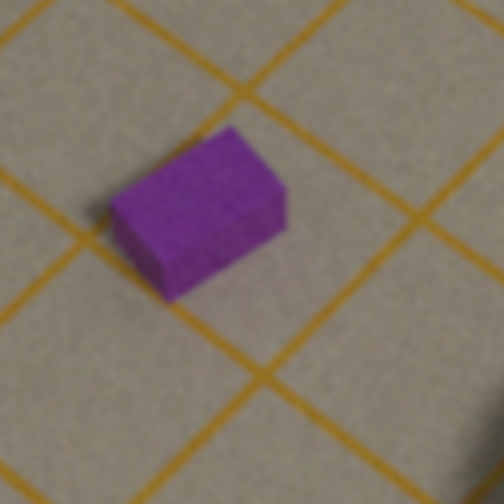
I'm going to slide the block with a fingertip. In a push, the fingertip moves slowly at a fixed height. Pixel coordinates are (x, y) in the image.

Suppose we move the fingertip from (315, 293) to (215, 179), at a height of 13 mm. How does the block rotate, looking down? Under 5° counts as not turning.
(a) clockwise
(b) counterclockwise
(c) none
b
